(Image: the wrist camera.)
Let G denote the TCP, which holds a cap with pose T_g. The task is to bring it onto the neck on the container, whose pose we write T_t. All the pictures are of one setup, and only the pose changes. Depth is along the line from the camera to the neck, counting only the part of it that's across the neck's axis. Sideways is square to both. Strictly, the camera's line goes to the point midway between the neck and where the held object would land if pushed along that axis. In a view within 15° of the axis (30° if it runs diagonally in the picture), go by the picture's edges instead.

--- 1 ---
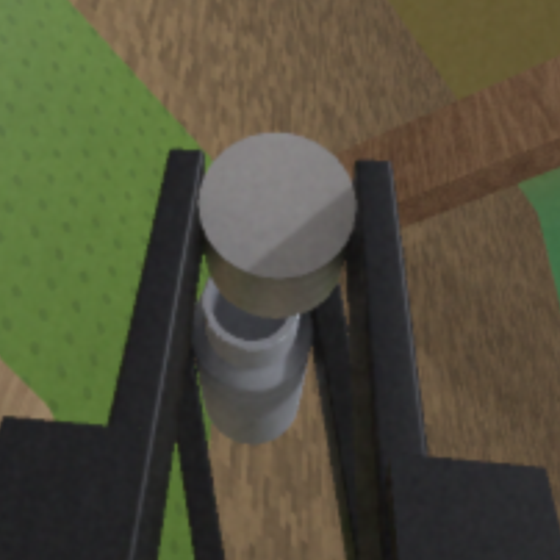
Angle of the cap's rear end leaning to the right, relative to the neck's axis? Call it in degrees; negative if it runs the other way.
0
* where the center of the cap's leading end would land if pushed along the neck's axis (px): x=271, y=296

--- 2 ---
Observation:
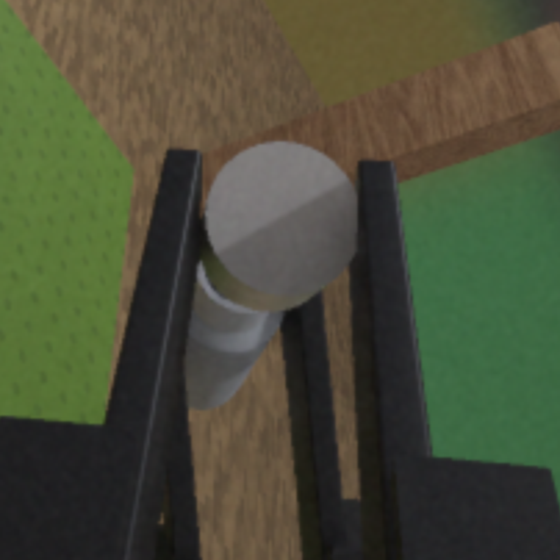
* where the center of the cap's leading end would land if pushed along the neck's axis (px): x=237, y=301

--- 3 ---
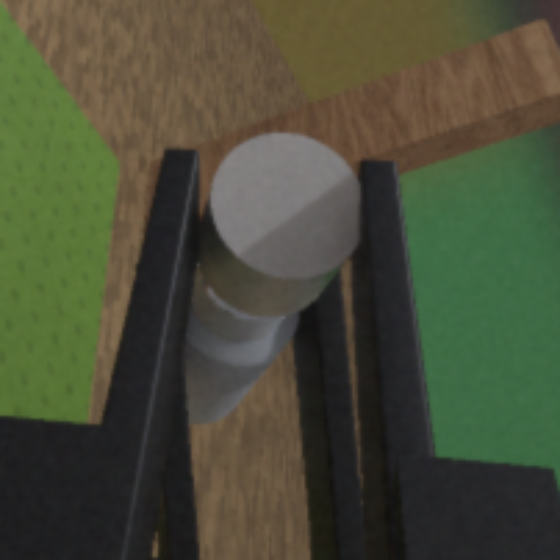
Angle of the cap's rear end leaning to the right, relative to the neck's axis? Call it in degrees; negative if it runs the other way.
0
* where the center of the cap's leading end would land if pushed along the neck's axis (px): x=252, y=269

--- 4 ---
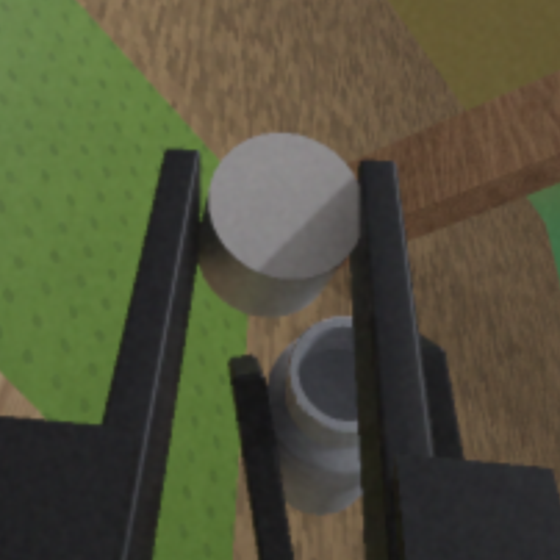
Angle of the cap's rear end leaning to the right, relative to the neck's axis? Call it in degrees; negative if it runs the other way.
+8
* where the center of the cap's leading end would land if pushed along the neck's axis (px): x=264, y=262

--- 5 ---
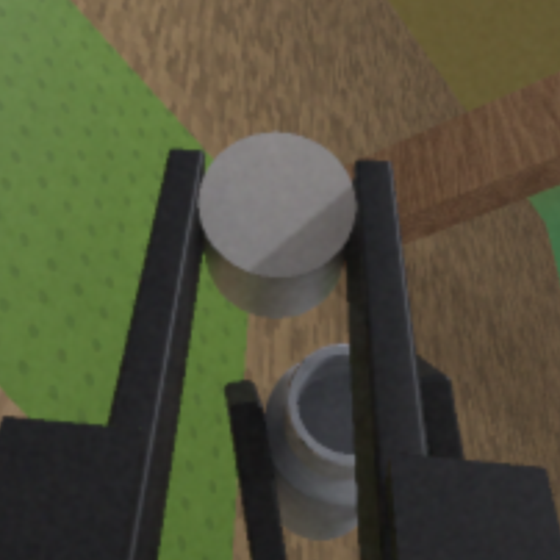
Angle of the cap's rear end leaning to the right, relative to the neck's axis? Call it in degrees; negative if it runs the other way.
0
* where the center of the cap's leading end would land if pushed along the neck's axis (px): x=273, y=253

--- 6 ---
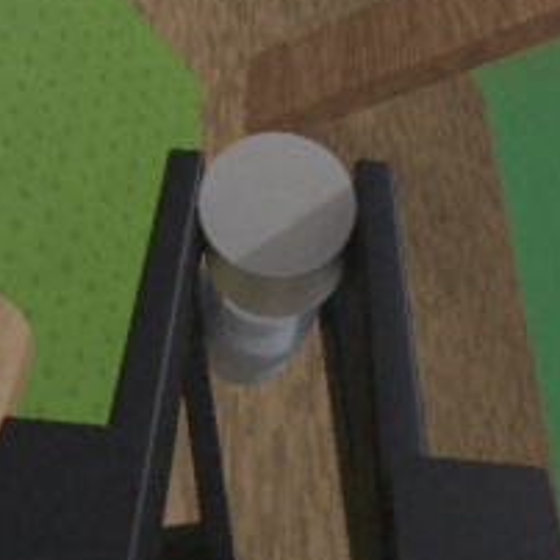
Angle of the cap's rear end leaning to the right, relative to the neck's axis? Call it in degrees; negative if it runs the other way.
-3
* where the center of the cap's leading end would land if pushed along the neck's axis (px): x=265, y=274

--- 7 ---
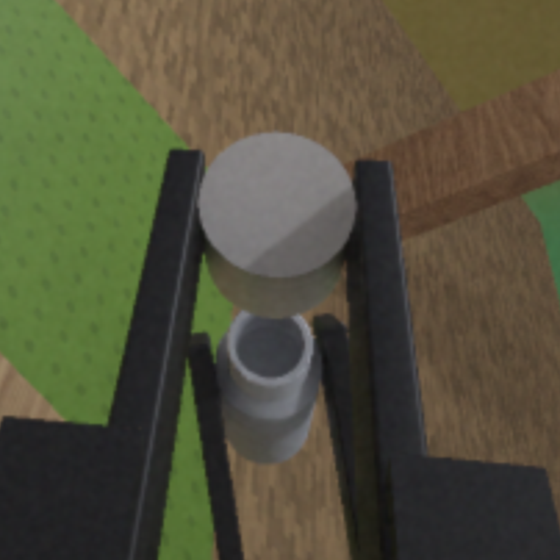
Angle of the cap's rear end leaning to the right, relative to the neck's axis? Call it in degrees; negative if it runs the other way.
0
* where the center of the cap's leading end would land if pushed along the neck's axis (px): x=269, y=342

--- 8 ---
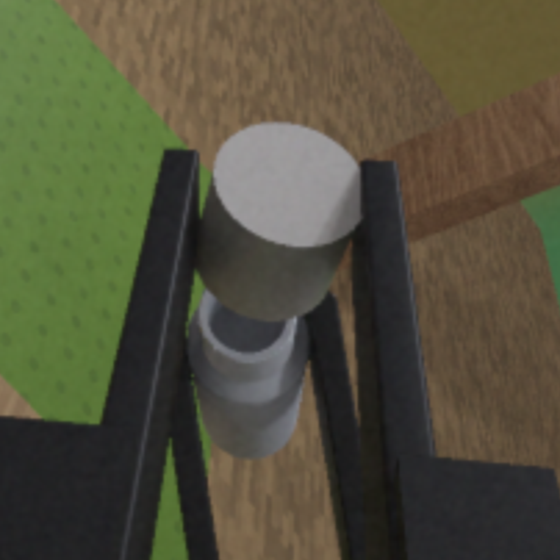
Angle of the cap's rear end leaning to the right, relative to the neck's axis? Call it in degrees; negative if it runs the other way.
+11
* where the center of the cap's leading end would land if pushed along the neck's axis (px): x=261, y=310
